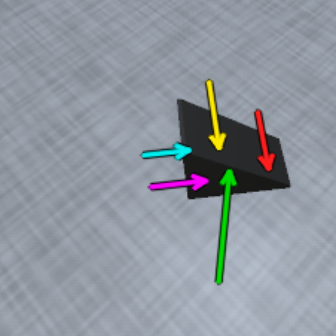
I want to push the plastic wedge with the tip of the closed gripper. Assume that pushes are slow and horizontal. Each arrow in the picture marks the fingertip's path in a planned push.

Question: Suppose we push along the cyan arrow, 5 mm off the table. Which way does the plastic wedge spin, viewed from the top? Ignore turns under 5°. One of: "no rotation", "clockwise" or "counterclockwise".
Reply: clockwise

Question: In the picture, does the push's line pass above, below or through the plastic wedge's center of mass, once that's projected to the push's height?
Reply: Above it

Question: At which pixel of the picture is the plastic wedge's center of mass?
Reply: (220, 155)

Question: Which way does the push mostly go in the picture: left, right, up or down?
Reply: right

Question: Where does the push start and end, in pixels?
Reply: From (144, 155) to (188, 150)
